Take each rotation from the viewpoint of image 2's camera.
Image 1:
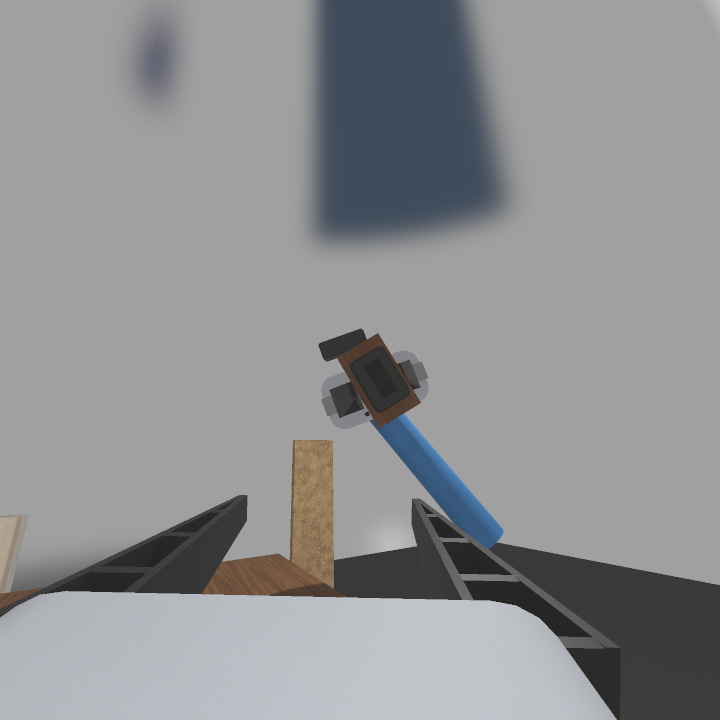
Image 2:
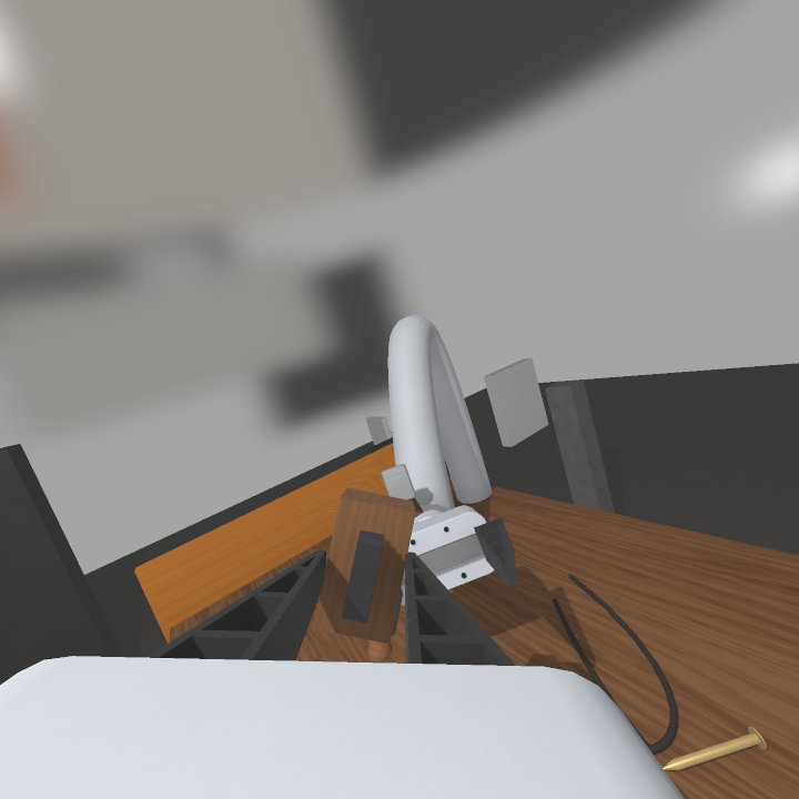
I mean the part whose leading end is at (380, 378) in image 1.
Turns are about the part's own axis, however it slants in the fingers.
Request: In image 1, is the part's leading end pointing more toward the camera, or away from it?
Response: toward
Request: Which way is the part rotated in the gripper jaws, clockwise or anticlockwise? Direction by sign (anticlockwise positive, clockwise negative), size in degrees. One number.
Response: -10
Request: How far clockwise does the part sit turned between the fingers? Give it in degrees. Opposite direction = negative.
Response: 10
